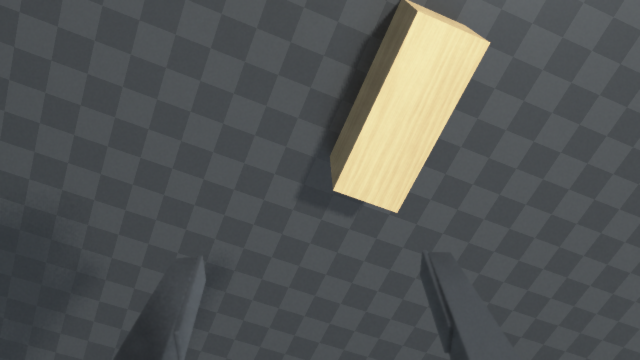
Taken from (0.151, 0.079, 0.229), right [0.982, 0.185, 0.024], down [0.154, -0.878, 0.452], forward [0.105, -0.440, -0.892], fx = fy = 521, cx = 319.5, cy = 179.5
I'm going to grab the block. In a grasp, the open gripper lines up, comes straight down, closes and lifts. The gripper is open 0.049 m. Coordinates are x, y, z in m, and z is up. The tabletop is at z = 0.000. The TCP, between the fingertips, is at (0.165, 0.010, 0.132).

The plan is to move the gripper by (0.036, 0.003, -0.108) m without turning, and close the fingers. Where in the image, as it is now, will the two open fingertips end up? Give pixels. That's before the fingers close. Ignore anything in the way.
(337, 117) and (454, 115)

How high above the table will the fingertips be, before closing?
0.024 m

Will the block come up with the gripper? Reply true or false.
true

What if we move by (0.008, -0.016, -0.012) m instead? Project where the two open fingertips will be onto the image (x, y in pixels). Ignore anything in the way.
(239, 292) and (426, 288)

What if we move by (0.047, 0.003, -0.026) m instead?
(392, 224) and (567, 220)

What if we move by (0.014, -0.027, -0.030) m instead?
(260, 285) and (421, 282)

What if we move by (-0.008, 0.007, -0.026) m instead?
(195, 181) and (381, 177)

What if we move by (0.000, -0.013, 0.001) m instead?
(198, 315) and (406, 310)

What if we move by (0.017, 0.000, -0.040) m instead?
(285, 194) and (449, 191)
